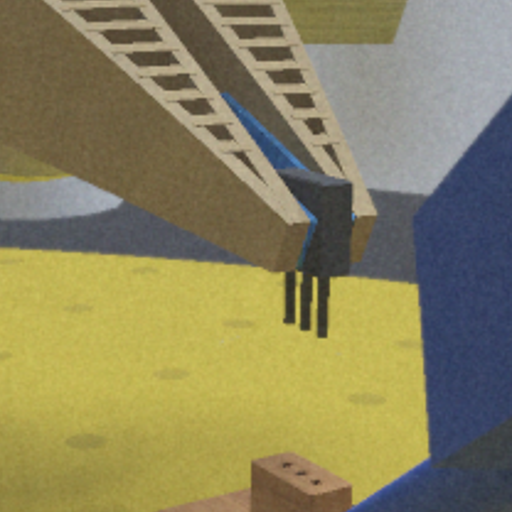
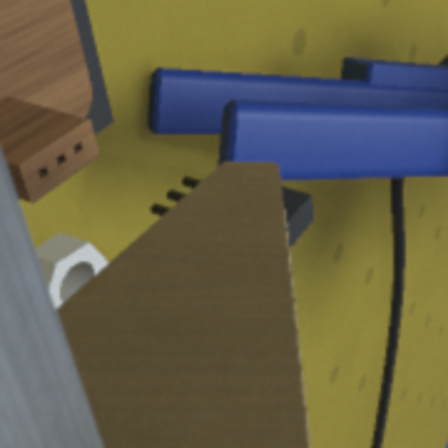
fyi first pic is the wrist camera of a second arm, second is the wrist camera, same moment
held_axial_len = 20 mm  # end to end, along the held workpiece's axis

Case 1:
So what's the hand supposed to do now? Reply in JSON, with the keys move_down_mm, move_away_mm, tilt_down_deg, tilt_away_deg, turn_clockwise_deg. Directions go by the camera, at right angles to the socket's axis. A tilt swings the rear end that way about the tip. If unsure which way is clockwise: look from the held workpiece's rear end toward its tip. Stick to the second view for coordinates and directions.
{"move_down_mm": -0.1, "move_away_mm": 0.0, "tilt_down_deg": 0, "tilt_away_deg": 0, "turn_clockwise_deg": 0}
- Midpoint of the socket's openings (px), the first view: [301, 472]
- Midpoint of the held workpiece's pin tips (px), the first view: [305, 330]
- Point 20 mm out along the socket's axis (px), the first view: [305, 329]
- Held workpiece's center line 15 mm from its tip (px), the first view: [308, 216]
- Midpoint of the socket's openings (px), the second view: [61, 160]
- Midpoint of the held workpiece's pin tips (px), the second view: [169, 194]
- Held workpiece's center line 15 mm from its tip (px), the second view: [259, 221]
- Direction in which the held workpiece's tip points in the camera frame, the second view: [-0.92, -0.23, 0.33]
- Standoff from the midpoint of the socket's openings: 19.9 mm
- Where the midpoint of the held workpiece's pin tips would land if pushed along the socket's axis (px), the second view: [61, 160]
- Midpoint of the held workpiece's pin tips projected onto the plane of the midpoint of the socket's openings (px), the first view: [300, 472]
